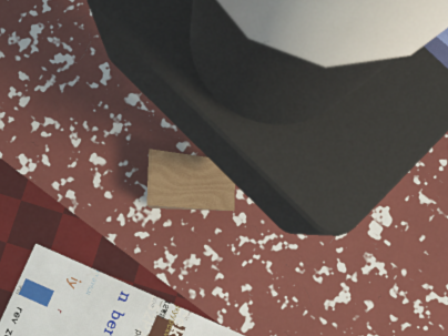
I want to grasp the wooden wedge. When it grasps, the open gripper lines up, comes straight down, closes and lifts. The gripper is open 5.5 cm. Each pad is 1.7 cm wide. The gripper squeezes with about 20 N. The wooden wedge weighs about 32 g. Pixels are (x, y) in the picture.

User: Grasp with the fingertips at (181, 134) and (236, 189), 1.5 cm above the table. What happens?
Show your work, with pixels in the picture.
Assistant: Way in: clear.
The fingers overlap it by 1.1 cm from their tips.
They meet a corner or a slope.
That's too steep for friction to hold.
Answer: It slips out of the fingers as they lift.
